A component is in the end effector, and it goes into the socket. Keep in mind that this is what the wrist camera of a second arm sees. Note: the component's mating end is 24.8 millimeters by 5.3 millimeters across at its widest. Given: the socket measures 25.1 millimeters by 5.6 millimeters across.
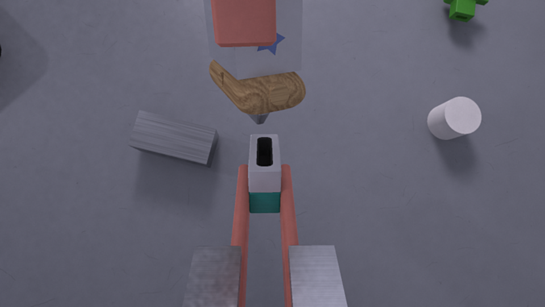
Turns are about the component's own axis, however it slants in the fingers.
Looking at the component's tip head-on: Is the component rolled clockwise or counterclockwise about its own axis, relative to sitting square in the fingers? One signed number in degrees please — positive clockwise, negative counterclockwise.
22
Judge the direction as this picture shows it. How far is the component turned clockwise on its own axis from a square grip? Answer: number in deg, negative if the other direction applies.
-22
